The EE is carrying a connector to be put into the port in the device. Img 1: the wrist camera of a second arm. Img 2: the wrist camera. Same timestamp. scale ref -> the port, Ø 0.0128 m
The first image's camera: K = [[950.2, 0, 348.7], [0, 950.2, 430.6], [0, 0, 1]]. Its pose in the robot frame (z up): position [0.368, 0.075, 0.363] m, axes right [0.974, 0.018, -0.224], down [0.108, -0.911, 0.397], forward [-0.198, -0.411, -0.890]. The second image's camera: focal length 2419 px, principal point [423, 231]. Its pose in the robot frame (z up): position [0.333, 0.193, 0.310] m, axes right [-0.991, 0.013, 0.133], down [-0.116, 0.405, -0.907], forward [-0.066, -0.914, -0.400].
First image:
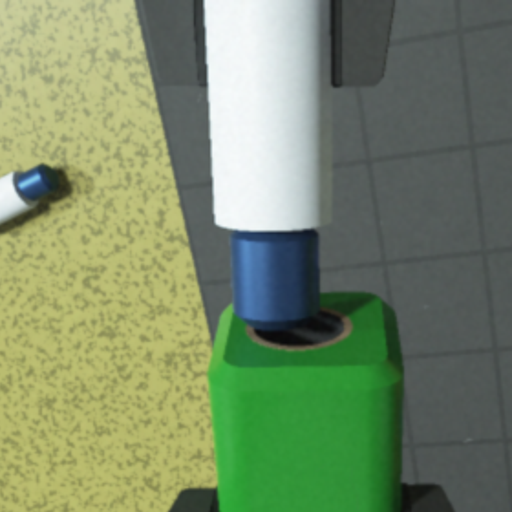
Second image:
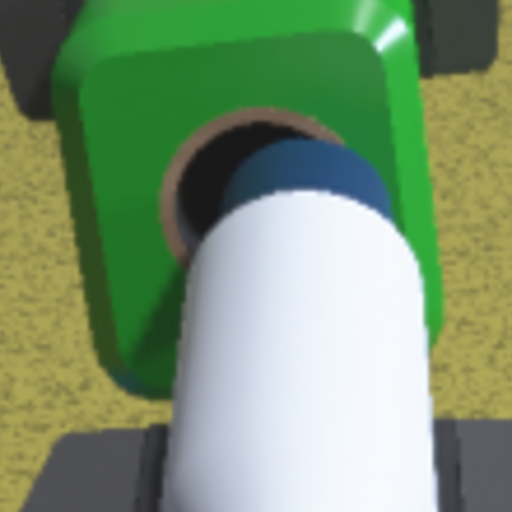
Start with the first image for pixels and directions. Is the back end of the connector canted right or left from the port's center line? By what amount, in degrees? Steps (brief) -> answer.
Leading end at [276, 322]
30 mm back along its center line: [270, 93]
If it were straight, that would be at [265, 98]
The difference has a component of 5.1 px right
At about 8.0 px/mm, that's 5.1 / 8.0 = 0.6 mm
Its back end leans asin(0.6 / 30) = 1° that way, so its leading end points left
So: Right, 1°

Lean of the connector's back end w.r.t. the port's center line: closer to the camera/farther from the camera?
Farther

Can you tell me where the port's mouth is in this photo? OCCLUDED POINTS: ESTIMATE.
[299, 326]

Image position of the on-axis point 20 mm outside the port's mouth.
[293, 184]

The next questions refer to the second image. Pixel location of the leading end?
[306, 205]

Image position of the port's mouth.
[264, 208]

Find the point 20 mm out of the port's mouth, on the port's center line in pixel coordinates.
[253, 300]

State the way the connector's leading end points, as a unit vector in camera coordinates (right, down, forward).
[-0.03, -0.44, 0.90]

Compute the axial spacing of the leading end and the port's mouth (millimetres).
0.8 mm

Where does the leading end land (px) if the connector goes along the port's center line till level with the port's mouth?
[307, 202]

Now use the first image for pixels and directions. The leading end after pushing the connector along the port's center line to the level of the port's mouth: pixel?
[277, 327]

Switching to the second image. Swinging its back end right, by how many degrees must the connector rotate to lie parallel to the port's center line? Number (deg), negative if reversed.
-1

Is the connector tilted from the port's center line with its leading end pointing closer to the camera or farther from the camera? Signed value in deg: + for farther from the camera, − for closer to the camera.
-9

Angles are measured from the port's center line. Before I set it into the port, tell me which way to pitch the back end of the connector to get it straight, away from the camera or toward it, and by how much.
Toward the camera by 9°
